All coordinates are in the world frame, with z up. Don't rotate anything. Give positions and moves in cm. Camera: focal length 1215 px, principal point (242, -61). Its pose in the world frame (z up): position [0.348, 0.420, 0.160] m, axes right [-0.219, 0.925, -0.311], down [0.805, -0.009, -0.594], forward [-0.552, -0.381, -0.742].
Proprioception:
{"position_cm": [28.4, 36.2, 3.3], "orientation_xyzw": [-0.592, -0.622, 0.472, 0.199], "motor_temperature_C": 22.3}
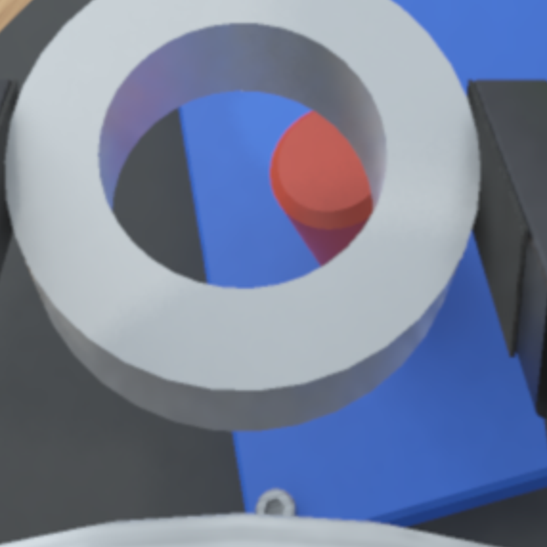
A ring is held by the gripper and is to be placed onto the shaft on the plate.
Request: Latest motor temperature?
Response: 22.3 C

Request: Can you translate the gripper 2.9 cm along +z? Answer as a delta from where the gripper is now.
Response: [0.0, 0.0, 2.9]

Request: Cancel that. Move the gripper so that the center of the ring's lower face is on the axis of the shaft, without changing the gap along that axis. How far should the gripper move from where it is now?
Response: [-2.1, 0.1, 0.0]
